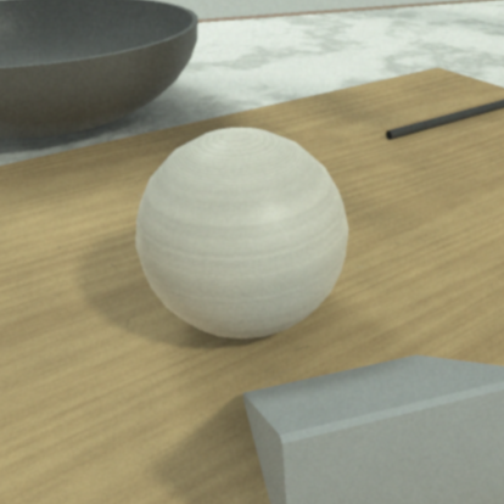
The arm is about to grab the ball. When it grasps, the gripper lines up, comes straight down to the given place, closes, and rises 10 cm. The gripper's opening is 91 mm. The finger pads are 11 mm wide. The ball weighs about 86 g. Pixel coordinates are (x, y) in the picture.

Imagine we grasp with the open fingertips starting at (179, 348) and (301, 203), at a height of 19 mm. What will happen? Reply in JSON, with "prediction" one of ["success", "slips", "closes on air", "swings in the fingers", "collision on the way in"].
{"prediction": "success"}
